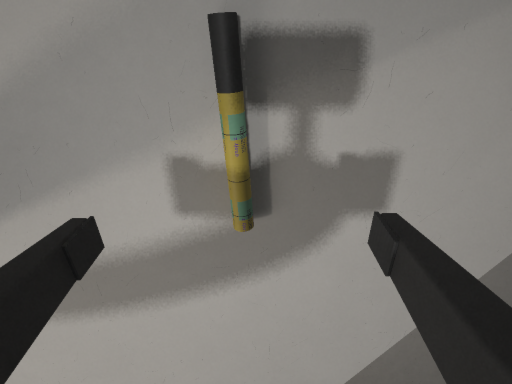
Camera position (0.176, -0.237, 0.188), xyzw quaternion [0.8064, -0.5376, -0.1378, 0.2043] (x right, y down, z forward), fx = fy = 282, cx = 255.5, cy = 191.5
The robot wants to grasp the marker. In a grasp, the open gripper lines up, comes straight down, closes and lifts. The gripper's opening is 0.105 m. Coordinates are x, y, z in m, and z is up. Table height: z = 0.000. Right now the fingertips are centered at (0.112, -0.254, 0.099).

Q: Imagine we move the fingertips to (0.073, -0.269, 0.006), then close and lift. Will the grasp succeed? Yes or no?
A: Yes

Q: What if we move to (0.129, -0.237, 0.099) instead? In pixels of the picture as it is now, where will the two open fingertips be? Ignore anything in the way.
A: (58, 180) and (357, 175)

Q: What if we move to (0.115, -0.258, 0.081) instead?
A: (130, 205) and (367, 201)

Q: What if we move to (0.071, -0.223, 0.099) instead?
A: (14, 280) and (255, 277)

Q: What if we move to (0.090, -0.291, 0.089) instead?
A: (183, 279) and (403, 276)
